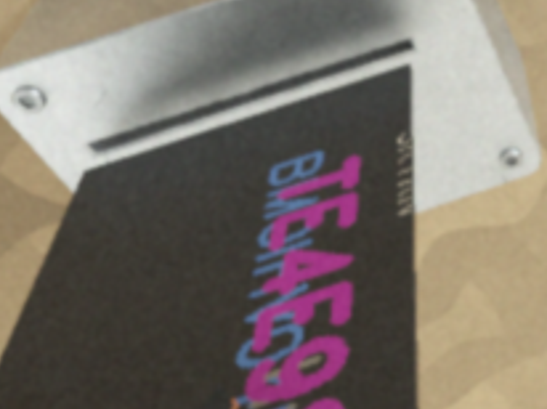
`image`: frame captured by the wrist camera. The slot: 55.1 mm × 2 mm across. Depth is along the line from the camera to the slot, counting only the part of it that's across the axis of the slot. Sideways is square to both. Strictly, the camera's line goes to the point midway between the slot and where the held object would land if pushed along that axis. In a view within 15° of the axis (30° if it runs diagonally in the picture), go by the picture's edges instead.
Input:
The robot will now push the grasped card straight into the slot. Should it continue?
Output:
Yes. It's lined up and straight, so push it straight in.
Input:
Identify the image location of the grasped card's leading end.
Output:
(250, 117)
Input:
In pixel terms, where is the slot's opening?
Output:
(253, 97)
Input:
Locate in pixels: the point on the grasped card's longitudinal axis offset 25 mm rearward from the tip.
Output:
(229, 209)
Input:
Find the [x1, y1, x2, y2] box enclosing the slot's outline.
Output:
[88, 41, 412, 154]
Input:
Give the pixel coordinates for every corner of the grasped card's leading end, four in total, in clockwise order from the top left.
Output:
(92, 166), (401, 65), (404, 69), (96, 170)
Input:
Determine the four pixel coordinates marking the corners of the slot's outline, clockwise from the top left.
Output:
(88, 145), (407, 41), (412, 51), (96, 154)
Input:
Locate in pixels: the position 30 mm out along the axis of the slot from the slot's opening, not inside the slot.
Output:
(228, 204)
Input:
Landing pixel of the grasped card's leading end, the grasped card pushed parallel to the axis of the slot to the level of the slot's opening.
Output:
(254, 98)
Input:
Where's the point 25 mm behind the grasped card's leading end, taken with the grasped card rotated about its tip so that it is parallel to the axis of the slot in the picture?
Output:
(229, 209)
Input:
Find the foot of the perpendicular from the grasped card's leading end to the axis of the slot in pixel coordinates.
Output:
(248, 116)
